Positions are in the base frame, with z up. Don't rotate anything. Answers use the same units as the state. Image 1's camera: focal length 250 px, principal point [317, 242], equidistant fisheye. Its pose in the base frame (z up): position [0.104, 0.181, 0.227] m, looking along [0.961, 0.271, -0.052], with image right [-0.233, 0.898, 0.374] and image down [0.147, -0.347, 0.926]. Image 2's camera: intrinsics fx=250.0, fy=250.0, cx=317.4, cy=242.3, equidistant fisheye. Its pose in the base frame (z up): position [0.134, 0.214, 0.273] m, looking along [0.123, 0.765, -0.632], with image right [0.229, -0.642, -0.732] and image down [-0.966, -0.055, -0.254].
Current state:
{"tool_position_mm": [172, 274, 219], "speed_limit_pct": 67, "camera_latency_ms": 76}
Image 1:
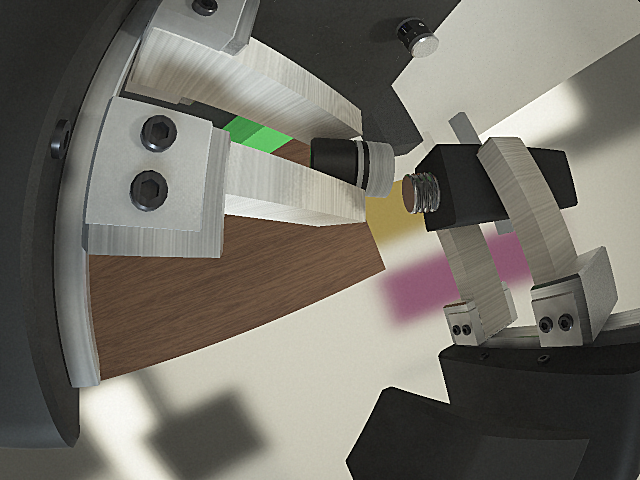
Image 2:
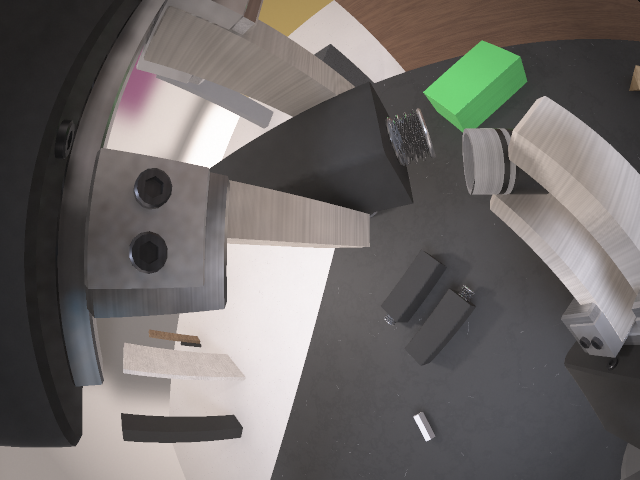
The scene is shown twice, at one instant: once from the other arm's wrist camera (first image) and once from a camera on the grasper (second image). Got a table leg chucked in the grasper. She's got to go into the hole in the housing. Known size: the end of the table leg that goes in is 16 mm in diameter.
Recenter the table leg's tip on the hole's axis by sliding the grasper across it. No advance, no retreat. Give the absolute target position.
[165, 275, 213]
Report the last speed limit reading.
67%
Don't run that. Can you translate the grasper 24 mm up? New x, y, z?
[172, 274, 243]
